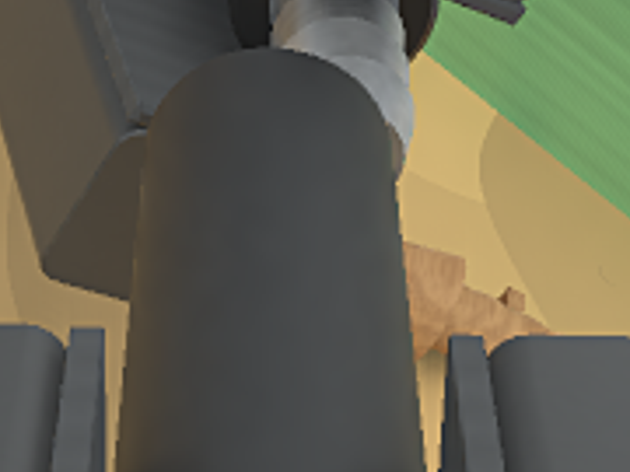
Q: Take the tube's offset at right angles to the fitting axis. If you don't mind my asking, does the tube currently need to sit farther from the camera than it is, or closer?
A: farther

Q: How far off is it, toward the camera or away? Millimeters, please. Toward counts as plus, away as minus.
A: +1 mm

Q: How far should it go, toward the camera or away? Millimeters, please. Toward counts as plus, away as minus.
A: -1 mm

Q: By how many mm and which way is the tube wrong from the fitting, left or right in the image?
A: 5 mm left

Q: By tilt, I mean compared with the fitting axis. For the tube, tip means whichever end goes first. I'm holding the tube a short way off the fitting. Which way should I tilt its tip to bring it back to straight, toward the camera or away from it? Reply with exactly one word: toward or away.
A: toward

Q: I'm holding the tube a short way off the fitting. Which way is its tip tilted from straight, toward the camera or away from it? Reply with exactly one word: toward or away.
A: away
